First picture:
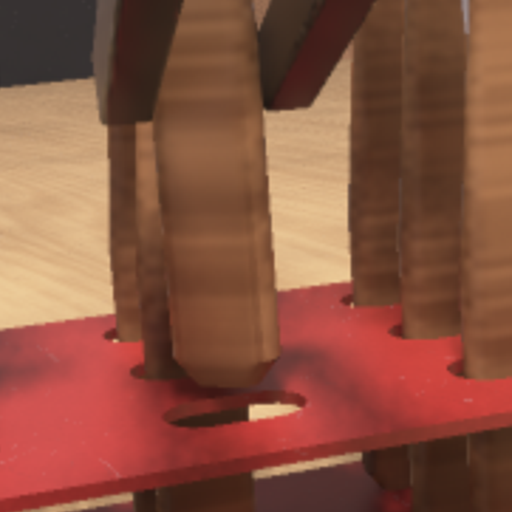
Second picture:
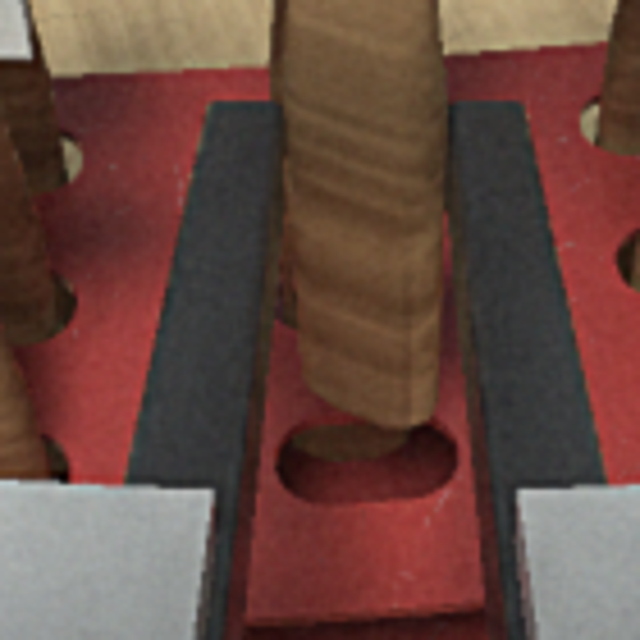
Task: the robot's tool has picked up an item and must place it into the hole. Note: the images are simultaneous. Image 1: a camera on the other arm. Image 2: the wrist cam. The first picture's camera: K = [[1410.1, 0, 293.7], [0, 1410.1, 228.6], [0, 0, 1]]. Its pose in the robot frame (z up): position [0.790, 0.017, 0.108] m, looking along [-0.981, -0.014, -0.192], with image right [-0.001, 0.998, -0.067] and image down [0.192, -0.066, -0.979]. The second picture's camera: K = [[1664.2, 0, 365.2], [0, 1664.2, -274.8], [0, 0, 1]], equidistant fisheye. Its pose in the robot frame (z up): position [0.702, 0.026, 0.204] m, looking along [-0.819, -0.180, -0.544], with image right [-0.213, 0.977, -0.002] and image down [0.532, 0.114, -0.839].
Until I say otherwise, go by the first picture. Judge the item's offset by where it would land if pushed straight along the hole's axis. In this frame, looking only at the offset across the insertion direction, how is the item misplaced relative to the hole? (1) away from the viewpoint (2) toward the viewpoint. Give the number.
1
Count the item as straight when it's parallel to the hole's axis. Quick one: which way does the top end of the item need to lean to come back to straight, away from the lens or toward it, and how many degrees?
Away from the lens, 2°
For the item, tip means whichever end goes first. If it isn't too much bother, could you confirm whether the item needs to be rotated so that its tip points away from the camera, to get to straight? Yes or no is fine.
No
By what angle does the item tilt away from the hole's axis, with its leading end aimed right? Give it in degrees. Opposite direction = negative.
0
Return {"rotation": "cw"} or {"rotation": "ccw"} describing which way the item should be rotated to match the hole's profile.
{"rotation": "ccw"}
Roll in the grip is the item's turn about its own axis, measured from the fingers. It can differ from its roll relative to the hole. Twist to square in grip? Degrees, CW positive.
-27°
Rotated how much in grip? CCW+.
-27°
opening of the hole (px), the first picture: (235, 408)
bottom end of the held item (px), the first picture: (229, 381)
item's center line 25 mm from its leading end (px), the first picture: (214, 206)
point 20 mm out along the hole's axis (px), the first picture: (223, 265)
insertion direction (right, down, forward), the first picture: [0.07, 0.98, 0.19]
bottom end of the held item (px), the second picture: (369, 404)
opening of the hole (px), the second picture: (366, 457)
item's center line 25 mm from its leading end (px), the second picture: (367, 270)
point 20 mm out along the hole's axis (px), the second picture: (366, 352)
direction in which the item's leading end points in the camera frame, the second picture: [0.01, 0.82, 0.57]
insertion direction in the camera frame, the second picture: [0.00, 0.84, 0.54]
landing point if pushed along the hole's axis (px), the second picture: (369, 414)
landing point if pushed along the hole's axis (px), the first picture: (230, 396)
